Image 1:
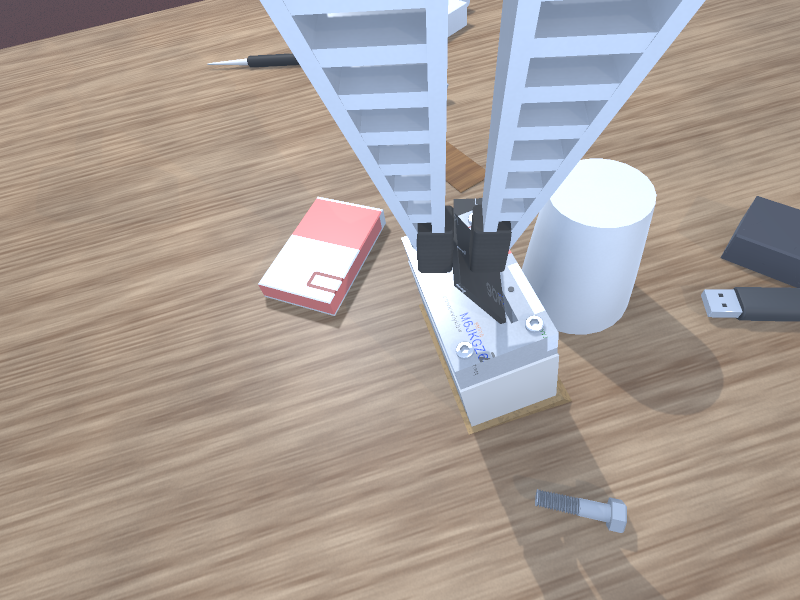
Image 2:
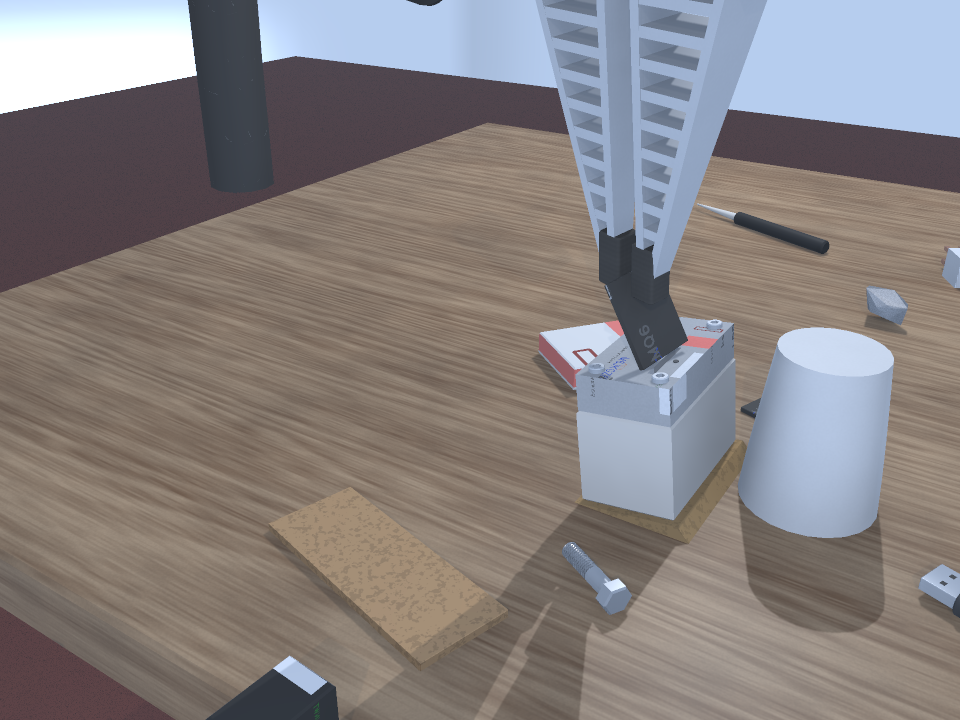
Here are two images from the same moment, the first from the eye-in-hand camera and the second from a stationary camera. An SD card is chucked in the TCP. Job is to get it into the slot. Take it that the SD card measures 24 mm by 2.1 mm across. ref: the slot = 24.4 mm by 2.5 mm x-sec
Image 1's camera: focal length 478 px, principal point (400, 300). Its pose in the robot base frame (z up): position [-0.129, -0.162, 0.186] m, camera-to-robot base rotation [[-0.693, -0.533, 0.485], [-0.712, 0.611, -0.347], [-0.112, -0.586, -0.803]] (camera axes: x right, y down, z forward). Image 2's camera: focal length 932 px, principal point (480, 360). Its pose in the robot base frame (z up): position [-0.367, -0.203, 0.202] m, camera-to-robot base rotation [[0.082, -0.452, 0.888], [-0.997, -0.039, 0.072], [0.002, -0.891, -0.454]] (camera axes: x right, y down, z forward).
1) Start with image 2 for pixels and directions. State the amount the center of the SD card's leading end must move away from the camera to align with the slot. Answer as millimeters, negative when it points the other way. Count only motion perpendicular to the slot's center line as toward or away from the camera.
0.0

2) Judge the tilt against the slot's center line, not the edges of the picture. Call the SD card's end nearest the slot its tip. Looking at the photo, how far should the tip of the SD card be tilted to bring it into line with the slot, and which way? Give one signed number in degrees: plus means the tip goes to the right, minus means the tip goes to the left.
-20°

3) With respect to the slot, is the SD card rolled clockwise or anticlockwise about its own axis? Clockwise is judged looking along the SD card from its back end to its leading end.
clockwise

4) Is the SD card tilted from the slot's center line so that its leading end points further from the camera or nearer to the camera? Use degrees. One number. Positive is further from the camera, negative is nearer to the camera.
-9
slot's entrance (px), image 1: (499, 293)
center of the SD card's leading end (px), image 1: (499, 290)
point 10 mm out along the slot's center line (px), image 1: (497, 276)
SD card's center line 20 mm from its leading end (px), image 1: (472, 265)
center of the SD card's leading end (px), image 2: (664, 355)
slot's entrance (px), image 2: (664, 360)
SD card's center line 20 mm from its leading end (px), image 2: (642, 303)
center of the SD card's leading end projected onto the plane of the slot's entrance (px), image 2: (664, 360)
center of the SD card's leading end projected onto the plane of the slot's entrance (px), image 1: (499, 294)

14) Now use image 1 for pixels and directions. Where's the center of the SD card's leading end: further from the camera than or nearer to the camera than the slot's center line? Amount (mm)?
0.1 mm nearer
